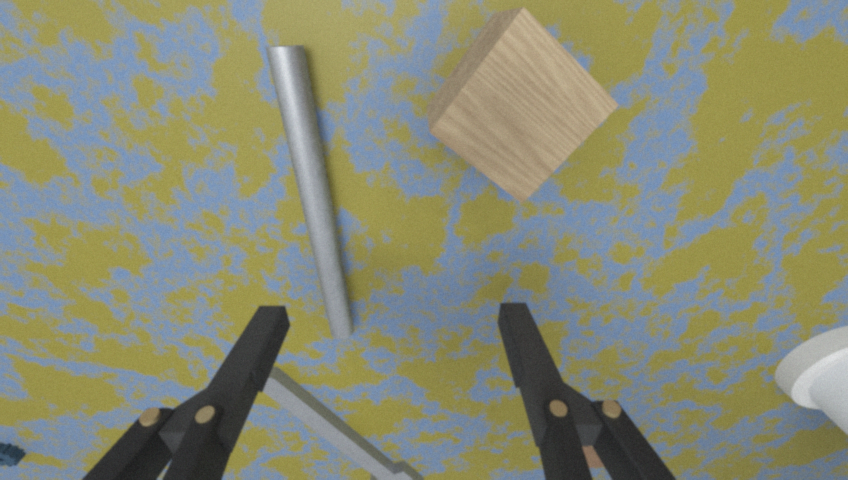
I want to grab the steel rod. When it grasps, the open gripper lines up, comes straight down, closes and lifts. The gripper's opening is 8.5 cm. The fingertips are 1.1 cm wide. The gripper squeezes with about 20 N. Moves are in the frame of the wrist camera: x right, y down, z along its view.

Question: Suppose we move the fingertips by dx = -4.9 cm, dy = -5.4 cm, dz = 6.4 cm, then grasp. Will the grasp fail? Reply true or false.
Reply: true
